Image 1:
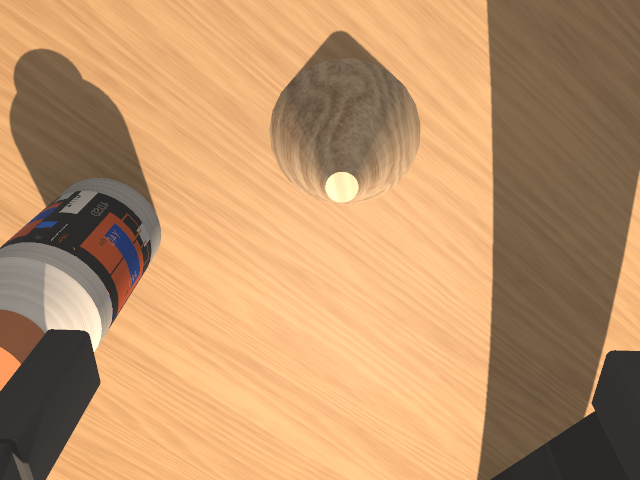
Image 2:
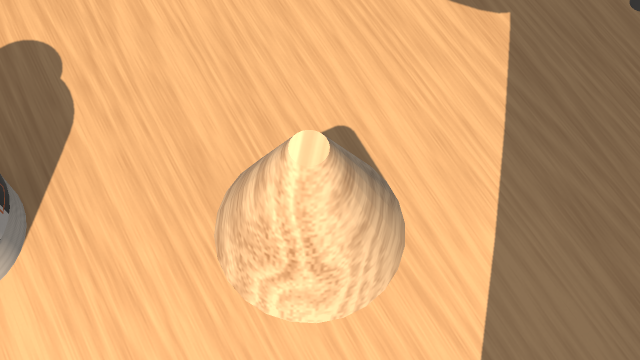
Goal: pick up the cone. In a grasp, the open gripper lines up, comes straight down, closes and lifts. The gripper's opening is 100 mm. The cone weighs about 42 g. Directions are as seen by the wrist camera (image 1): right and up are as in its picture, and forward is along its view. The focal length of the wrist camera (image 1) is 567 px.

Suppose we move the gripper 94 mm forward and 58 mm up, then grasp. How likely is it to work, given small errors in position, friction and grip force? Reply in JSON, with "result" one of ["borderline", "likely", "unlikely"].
{"result": "borderline"}
